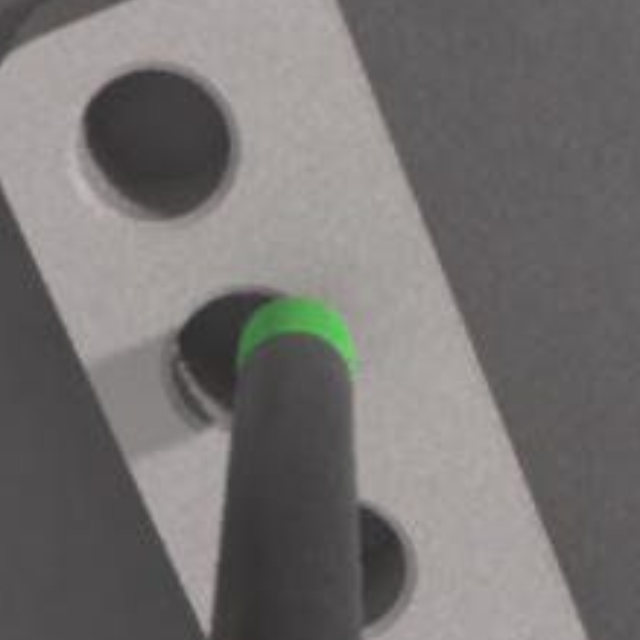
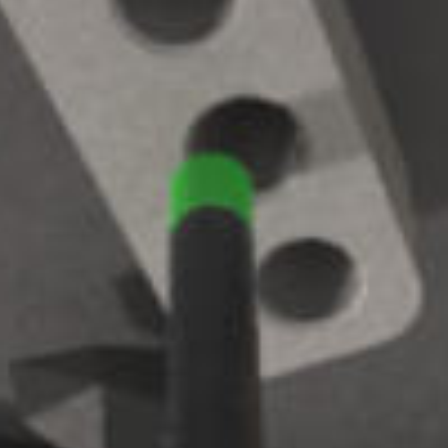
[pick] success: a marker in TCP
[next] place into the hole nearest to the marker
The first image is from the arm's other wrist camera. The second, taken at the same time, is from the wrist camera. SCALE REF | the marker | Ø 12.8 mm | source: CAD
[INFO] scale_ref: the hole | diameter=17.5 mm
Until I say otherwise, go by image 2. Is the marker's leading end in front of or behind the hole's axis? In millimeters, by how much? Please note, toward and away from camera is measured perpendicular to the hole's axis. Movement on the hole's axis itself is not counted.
behind, 3.5 mm

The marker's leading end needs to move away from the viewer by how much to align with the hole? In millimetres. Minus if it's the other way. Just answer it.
-3.5

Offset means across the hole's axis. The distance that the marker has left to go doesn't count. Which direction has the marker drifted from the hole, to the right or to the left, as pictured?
It has drifted to the left.

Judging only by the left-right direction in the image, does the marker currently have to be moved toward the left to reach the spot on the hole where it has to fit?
No

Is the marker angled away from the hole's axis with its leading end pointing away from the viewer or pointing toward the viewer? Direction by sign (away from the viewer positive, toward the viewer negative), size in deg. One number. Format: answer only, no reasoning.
1

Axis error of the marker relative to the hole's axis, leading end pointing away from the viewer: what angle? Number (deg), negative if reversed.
1
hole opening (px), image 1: [246, 367]
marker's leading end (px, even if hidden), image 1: [295, 347]
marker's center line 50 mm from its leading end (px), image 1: [290, 501]
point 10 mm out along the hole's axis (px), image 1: [245, 393]
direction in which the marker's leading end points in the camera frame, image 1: [0.02, -0.37, 0.93]
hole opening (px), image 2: [247, 151]
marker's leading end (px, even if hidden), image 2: [210, 186]
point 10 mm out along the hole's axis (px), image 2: [248, 189]
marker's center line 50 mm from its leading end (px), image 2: [214, 400]
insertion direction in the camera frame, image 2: [0.00, -0.76, 0.65]
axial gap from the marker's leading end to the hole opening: 4.0 mm
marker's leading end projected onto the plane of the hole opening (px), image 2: [210, 171]
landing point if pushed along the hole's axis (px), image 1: [295, 338]

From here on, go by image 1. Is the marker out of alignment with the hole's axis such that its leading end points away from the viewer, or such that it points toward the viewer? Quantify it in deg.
toward, 1°
